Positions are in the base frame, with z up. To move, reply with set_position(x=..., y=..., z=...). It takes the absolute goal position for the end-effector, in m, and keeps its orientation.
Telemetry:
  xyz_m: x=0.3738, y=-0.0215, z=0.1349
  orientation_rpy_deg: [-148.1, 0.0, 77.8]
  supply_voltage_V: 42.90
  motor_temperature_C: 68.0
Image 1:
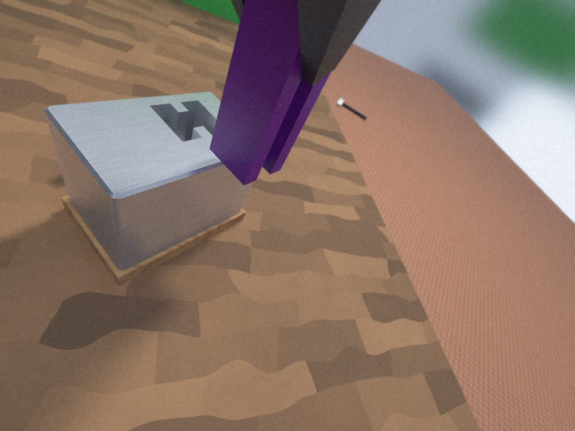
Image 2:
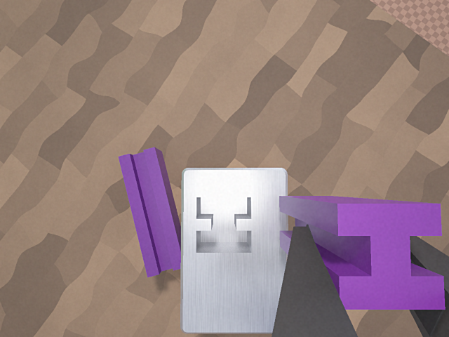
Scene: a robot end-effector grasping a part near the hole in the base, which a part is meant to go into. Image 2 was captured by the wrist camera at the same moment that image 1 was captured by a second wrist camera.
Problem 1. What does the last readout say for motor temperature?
68.0 C
